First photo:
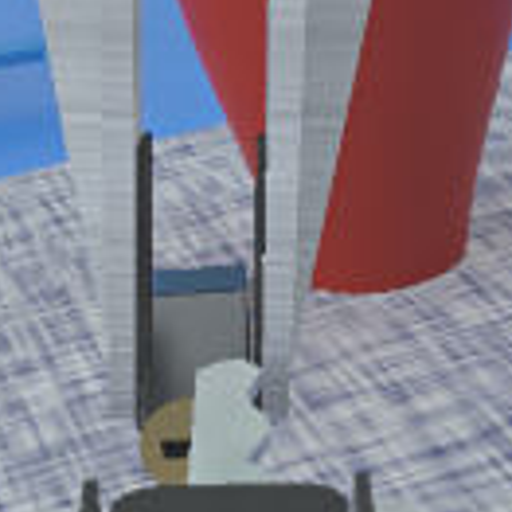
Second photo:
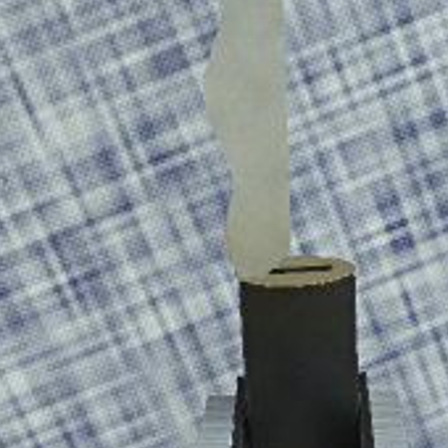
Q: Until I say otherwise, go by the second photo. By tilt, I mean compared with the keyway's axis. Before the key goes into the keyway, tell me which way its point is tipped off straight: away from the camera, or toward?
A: Away
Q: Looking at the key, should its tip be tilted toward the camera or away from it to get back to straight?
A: toward
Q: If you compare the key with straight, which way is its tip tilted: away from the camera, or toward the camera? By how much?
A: Away from the camera, 7 degrees
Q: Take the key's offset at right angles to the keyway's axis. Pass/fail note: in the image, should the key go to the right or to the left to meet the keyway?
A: To the right
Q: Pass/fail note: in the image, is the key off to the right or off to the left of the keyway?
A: Off to the left
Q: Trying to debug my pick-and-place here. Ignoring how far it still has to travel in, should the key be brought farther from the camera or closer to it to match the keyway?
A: Farther
